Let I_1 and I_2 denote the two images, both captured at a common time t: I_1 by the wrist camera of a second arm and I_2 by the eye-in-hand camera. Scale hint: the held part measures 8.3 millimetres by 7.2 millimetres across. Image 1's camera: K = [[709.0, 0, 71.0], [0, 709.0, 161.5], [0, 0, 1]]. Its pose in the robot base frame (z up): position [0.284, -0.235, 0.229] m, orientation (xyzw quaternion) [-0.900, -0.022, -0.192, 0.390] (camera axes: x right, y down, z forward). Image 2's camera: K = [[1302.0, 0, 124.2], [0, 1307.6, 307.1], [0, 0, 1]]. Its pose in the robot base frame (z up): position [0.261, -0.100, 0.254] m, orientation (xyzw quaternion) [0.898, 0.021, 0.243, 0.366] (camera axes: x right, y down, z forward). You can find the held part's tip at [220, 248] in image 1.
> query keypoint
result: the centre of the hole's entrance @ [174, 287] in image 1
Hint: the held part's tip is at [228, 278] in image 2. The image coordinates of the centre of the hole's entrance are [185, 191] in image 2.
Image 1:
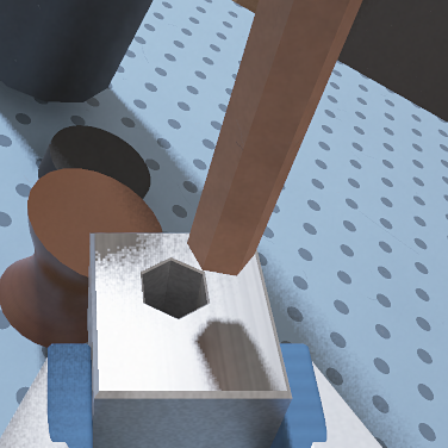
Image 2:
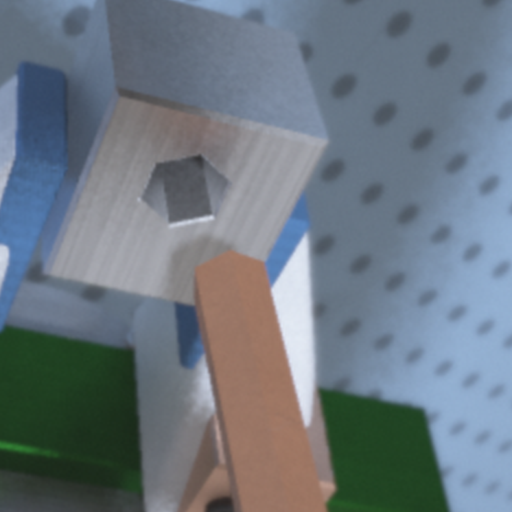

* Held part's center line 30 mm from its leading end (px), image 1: [288, 59]
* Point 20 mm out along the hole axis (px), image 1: [192, 185]
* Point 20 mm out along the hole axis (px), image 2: [206, 318]
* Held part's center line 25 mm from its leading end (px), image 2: [271, 475]
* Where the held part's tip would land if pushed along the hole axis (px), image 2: [215, 214]
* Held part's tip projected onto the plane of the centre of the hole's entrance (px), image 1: [208, 299]
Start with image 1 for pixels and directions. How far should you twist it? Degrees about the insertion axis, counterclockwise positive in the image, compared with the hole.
-20
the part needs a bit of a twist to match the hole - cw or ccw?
cw
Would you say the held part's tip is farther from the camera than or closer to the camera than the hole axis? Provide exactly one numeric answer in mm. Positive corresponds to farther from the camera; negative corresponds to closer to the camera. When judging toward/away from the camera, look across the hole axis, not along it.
-0.7
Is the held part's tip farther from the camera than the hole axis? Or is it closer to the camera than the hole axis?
Closer
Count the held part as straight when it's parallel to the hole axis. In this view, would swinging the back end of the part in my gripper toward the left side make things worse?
No
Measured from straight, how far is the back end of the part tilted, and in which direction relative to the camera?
2°, toward the camera
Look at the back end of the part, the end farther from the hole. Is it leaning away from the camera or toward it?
Toward it
